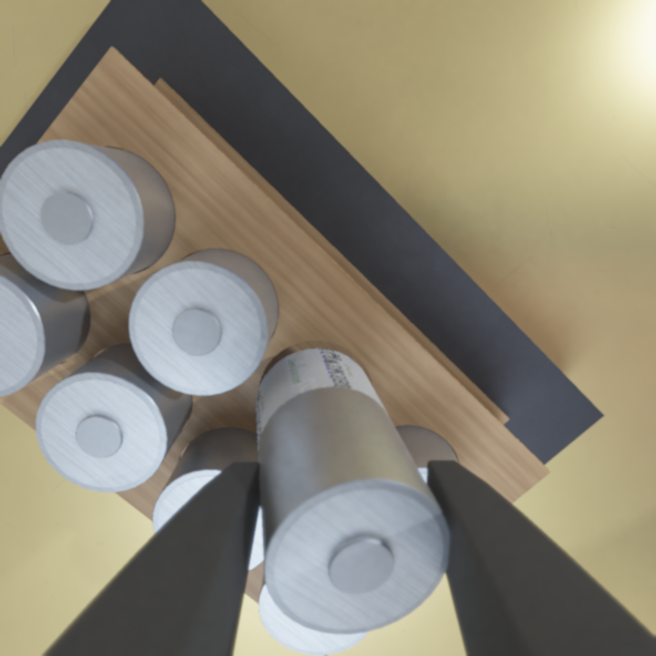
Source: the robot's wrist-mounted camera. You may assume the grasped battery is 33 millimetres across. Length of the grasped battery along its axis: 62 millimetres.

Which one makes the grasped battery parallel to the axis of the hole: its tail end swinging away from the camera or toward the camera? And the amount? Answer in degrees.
3 degrees toward
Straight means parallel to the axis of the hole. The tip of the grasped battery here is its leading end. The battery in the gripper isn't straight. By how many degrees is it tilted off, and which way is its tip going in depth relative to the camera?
3°, tip toward the camera
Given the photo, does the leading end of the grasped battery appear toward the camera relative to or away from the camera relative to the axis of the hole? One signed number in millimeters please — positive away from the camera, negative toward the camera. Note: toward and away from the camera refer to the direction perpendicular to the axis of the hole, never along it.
-0.2
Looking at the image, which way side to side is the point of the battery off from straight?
Left
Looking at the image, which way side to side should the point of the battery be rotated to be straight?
Right
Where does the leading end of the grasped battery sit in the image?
(314, 402)
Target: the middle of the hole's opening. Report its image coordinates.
(316, 395)
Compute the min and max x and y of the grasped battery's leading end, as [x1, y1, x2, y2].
[256, 348, 371, 453]
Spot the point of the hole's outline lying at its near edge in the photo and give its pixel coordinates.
(320, 340)
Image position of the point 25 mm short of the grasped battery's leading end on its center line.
(328, 450)
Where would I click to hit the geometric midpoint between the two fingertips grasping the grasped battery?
(343, 478)
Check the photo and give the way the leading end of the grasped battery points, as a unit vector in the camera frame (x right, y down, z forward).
[-0.15, -0.32, 0.94]
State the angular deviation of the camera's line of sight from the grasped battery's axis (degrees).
28
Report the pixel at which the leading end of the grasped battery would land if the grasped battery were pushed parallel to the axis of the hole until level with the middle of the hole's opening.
(315, 395)
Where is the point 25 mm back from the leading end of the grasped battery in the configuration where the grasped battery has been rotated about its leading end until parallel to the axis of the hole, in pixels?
(311, 445)
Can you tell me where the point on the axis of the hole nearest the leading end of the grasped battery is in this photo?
(315, 403)
